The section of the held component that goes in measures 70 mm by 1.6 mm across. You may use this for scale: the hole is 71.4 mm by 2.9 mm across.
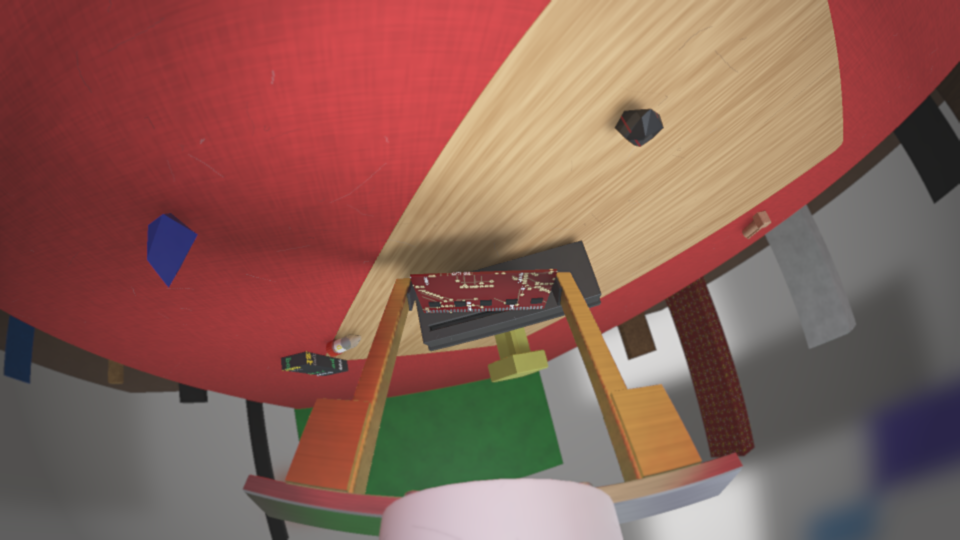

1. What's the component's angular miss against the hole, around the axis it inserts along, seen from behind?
11 degrees clockwise
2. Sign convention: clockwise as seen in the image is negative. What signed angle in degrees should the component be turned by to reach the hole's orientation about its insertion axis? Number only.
11
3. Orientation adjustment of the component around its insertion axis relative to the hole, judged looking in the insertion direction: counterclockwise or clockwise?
counterclockwise
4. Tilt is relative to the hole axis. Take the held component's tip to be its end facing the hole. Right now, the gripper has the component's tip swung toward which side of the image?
Left
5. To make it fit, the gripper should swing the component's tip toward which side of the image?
Right
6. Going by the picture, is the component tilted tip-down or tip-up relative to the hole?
tip-down
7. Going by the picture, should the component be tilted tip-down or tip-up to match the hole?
tip-up
